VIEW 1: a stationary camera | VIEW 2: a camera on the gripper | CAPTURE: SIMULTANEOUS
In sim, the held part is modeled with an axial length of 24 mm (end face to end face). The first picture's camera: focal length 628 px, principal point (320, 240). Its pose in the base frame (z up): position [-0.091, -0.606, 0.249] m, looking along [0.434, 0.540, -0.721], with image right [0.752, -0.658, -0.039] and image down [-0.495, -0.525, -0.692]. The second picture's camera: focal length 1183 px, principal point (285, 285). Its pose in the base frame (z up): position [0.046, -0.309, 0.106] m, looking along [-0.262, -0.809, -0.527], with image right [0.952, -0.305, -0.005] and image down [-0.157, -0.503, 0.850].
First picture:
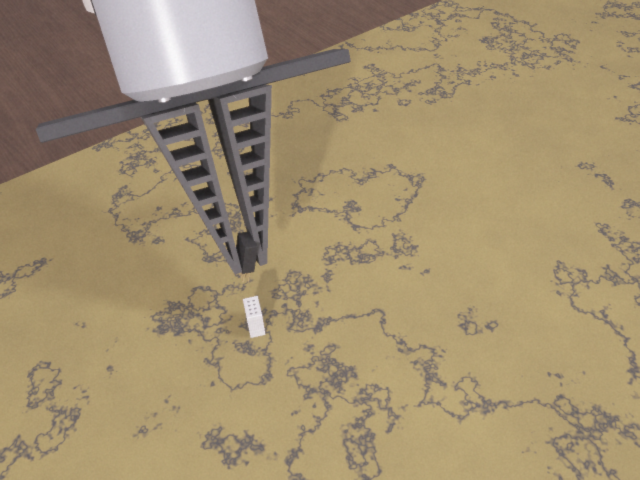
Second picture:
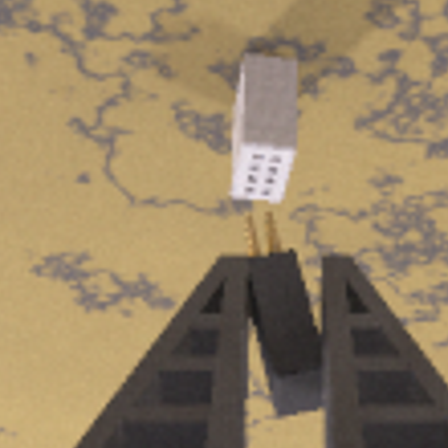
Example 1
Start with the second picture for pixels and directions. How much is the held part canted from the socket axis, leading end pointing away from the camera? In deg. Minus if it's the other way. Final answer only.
1
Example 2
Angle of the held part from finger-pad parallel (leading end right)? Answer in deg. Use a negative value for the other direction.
-13
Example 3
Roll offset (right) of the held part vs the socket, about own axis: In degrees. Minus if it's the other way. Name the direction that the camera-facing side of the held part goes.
-10
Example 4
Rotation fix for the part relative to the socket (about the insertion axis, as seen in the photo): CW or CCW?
CW
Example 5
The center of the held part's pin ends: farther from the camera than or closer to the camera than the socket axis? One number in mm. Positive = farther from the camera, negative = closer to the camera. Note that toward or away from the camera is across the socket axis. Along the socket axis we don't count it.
-7.8
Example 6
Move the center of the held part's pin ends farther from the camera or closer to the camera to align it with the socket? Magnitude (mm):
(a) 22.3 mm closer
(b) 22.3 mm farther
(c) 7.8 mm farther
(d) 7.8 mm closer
c
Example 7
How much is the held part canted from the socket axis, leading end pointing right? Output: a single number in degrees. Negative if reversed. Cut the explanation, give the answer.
-13
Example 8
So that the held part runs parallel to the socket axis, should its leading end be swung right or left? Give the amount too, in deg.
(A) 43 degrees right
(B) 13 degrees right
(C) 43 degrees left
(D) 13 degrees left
B
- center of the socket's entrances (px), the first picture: (252, 306)
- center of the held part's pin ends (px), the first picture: (243, 275)
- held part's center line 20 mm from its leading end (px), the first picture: (246, 245)
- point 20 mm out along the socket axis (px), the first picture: (247, 280)
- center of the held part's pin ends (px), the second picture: (259, 232)
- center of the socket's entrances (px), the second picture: (262, 175)
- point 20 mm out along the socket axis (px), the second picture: (260, 297)
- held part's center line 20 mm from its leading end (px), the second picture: (294, 367)
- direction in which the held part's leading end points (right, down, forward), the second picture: [-0.22, -0.83, 0.52]
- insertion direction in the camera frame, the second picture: [0.01, -0.85, 0.53]
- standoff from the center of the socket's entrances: 15.0 mm
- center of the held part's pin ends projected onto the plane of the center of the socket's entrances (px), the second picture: (260, 139)
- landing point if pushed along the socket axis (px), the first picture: (246, 295)
